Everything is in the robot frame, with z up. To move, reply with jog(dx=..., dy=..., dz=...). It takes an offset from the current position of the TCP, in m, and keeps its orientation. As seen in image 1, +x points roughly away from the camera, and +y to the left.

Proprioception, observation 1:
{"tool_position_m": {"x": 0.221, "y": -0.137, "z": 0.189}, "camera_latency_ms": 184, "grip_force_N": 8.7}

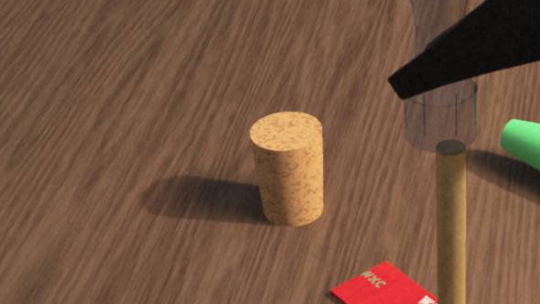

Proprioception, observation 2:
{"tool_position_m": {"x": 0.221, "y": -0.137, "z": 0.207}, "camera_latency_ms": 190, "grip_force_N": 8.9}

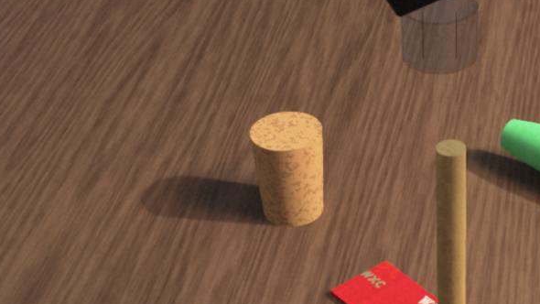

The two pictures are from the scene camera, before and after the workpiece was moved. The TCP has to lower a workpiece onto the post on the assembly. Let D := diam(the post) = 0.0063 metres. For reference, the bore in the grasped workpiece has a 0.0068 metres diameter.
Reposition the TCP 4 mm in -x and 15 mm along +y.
jog(dx=-0.004, dy=0.015, dz=0.000)
